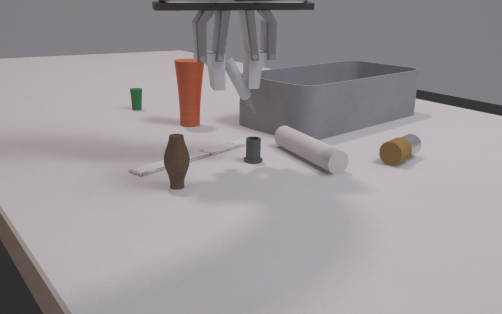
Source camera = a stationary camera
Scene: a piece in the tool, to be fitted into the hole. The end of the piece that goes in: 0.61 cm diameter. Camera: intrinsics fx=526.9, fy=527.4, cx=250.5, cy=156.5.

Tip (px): (255, 113)
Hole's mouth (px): (253, 138)
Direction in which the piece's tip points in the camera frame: [0.42, 0.76, 0.50]
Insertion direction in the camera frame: [-0.02, 0.95, 0.30]
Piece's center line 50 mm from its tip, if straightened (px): (256, 58)
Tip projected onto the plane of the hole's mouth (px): (254, 138)
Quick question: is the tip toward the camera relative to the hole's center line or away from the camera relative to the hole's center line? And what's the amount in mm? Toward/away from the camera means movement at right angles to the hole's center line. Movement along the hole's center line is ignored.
Unclear from this view: probably between 8.0 mm toward and 7.0 mm away. I'd look again from closer, or from another side.
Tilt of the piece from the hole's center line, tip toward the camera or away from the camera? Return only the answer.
Away
